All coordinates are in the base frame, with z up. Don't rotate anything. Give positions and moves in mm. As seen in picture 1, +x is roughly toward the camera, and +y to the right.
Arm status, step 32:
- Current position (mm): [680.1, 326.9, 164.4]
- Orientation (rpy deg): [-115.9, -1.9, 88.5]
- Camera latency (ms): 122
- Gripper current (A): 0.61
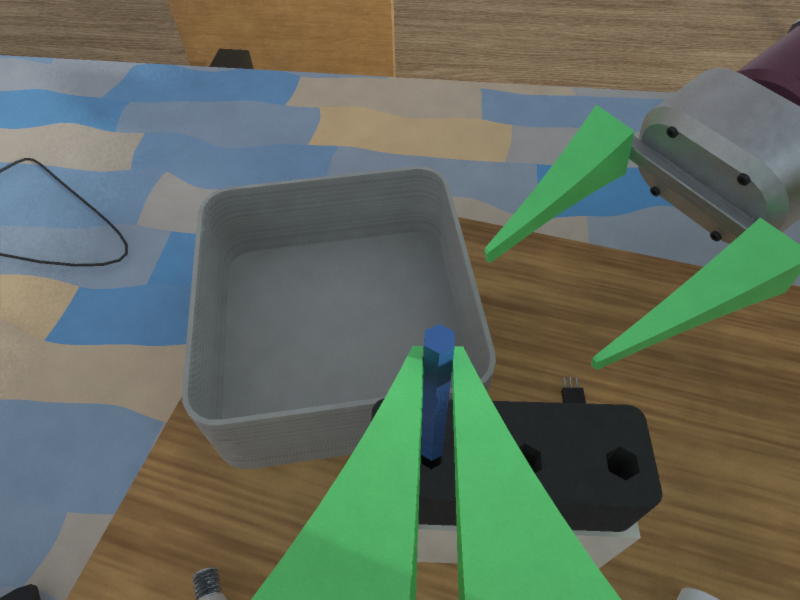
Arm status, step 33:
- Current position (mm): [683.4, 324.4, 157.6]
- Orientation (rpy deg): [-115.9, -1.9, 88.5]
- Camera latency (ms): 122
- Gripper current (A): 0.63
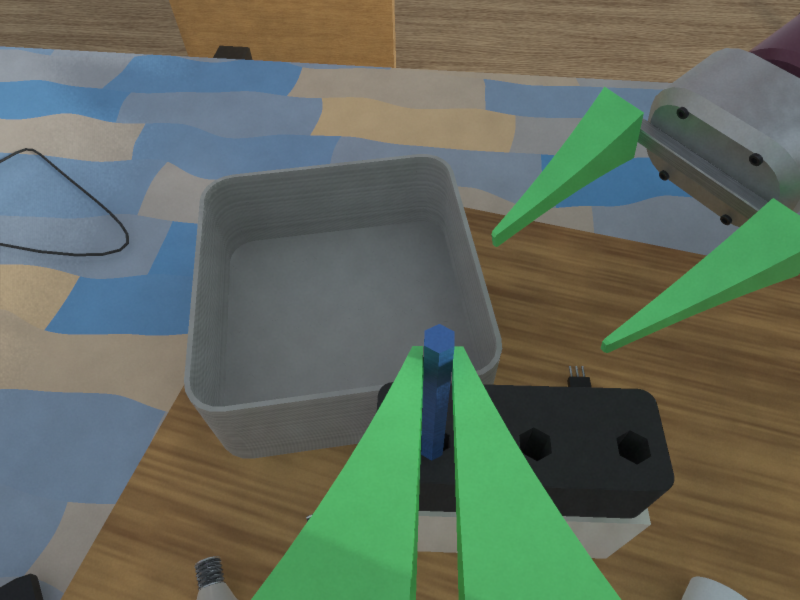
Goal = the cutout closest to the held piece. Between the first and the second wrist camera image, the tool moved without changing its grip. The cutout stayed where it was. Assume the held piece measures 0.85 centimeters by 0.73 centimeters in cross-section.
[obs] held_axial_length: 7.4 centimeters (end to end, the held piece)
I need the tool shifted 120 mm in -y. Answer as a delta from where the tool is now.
[0.0, -120.0, 0.0]
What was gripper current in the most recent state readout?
0.63 A
